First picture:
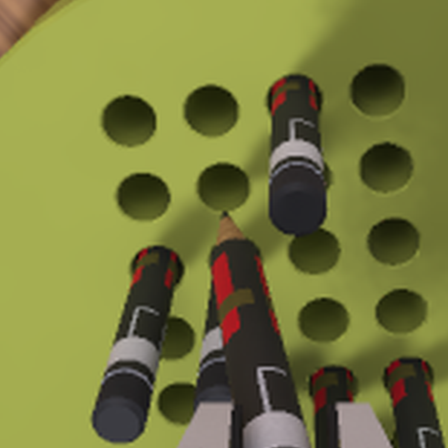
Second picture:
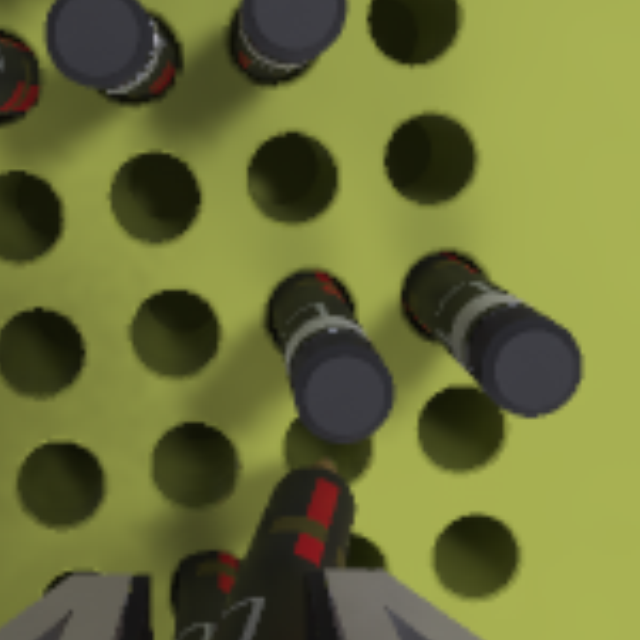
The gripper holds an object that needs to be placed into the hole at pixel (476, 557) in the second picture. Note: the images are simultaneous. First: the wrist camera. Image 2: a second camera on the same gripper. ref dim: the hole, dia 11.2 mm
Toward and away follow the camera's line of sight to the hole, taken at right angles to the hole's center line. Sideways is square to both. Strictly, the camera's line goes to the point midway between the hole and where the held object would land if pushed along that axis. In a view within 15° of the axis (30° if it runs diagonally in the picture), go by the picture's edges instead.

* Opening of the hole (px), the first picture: (129, 122)
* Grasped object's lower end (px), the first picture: (224, 212)
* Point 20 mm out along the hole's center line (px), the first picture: (113, 158)
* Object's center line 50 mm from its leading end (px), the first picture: (253, 346)
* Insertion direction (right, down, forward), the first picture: [0.00, -0.31, 0.95]
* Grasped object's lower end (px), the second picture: (327, 459)
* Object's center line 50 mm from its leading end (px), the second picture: (284, 598)
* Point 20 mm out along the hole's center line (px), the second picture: (505, 609)
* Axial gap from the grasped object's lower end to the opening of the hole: 10.0 mm
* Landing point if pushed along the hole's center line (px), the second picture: (322, 441)
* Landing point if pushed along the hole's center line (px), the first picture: (227, 192)
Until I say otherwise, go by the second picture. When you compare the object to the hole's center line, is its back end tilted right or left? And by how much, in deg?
Left, 8 deg
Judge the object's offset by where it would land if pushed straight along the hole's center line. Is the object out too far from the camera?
No
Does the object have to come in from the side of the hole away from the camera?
No
